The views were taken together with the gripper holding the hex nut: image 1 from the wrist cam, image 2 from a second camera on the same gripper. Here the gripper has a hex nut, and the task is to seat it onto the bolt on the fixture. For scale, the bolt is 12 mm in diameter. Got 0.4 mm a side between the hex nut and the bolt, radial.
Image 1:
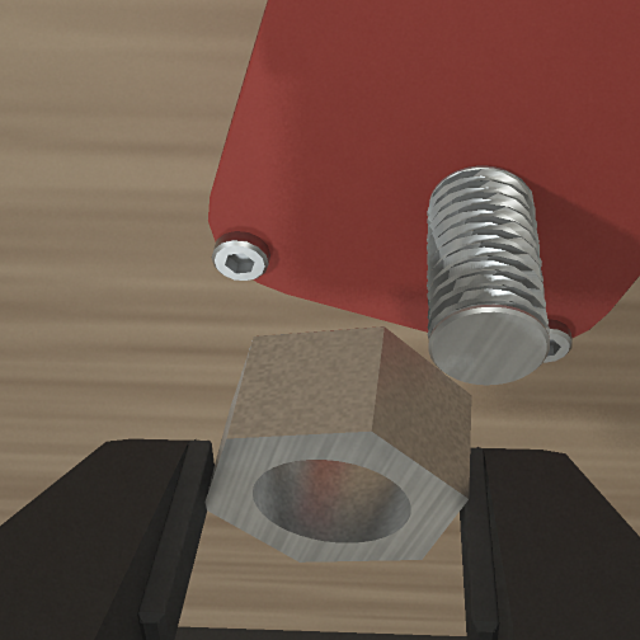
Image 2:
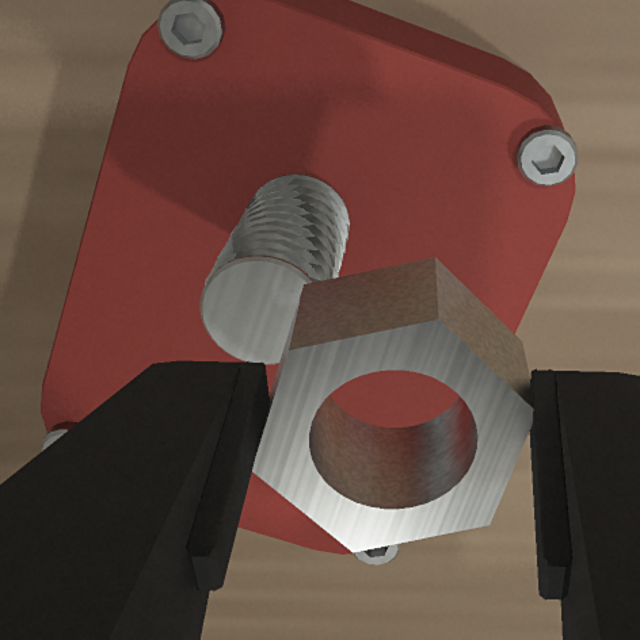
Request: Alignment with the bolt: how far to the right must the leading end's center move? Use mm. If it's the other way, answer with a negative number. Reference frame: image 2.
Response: -13
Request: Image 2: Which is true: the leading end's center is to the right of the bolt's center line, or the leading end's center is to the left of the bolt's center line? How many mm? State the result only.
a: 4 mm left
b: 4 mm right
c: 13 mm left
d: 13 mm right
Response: d
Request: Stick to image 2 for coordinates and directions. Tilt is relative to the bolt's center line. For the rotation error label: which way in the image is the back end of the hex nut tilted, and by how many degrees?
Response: Right, 3°
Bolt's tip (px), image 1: (489, 350)
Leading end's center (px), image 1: (347, 399)
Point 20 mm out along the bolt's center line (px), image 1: (501, 549)
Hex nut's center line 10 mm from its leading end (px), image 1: (331, 501)
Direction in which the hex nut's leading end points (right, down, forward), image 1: [0.08, -0.69, 0.72]
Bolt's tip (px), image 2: (261, 313)
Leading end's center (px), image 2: (395, 366)
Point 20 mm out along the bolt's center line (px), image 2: (204, 454)
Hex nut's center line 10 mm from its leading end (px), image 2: (393, 440)
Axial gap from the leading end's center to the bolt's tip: 7 mm
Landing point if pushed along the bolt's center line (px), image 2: (401, 324)
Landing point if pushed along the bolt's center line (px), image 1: (352, 339)
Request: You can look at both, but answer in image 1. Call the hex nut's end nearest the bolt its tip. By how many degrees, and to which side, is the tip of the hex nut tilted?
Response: 3° to the right
